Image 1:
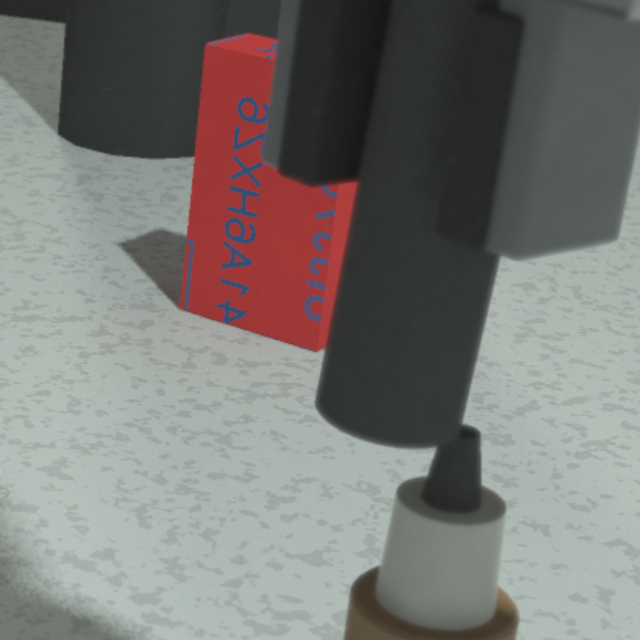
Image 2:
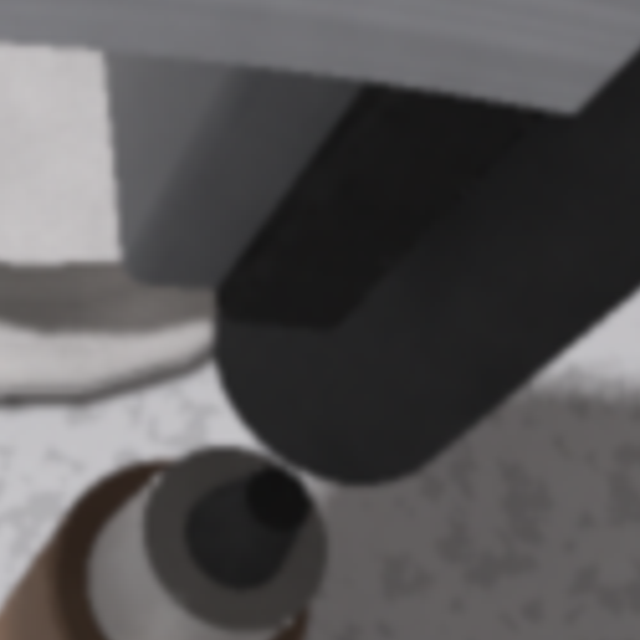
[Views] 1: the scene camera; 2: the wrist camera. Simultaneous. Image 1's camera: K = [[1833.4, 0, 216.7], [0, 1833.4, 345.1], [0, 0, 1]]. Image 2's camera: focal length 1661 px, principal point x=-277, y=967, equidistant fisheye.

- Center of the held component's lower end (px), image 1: x=387, y=416
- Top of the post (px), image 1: x=462, y=431
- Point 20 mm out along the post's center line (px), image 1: x=487, y=276
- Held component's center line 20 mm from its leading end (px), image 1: x=420, y=260
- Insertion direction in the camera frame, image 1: [-0.10, 0.93, 0.36]
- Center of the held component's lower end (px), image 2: x=341, y=358
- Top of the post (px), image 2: x=278, y=498
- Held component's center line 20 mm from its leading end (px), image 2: x=448, y=235
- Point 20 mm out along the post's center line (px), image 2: x=395, y=390
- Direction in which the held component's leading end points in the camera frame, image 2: [0.05, 0.00, 1.00]
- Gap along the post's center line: 2.3 mm
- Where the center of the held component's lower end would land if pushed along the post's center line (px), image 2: x=329, y=371
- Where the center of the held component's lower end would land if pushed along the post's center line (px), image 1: x=384, y=433

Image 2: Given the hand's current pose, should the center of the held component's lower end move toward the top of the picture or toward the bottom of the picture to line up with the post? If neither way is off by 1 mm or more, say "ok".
Down

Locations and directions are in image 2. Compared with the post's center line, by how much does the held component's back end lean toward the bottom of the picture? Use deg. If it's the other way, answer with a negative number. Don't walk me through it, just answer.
+2

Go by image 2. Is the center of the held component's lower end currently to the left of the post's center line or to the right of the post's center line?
Right

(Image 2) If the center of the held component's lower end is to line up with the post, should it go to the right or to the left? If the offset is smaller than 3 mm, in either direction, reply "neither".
Left

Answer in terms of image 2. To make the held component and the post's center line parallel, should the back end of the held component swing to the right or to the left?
Right

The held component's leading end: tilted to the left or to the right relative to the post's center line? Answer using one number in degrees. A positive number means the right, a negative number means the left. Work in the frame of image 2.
+3
